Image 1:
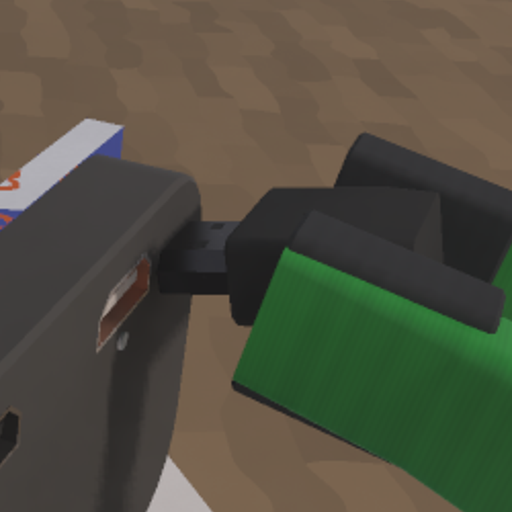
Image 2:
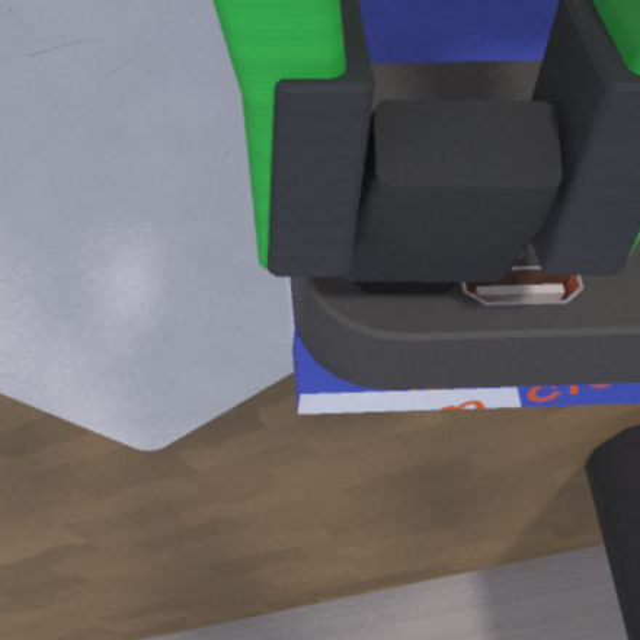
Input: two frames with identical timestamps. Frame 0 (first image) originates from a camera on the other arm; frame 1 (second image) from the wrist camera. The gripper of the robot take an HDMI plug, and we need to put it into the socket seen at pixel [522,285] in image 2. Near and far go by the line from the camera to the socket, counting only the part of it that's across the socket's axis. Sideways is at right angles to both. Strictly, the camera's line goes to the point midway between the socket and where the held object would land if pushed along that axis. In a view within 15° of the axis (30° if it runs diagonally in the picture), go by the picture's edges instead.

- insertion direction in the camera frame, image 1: [-0.91, -0.23, 0.34]
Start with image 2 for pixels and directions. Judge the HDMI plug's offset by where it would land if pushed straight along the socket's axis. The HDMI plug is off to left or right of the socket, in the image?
Left
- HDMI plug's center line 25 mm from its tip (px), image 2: [457, 164]
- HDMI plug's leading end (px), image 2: [404, 278]
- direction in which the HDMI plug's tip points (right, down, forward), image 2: [-0.02, 0.18, 0.98]
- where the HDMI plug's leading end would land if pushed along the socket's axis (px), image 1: [171, 251]
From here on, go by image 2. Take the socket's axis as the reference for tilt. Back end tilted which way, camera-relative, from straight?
Toward the camera.
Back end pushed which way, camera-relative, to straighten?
Away from the camera.
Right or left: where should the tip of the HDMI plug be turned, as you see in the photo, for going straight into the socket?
right
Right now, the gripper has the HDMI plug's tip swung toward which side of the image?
Left
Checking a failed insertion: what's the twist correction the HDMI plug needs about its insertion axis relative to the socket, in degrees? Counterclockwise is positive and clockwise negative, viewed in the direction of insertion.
2°
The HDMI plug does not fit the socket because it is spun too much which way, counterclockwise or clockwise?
clockwise
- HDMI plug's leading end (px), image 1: [176, 253]
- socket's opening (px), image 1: [125, 296]
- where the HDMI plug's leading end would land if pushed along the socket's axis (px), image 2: [403, 281]
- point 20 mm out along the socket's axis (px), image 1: [310, 346]
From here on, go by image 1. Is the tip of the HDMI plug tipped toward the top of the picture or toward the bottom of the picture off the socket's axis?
down
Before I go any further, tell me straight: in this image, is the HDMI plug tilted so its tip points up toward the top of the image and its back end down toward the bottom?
No
